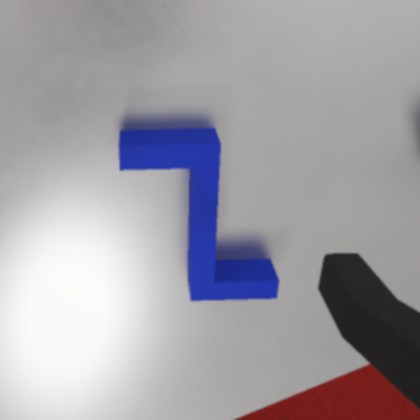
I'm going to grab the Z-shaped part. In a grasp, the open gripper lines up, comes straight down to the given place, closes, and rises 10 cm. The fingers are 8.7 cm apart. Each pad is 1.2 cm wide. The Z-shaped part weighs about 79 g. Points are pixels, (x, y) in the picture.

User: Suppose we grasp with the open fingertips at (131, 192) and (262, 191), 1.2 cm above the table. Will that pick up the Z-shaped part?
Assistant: Yes
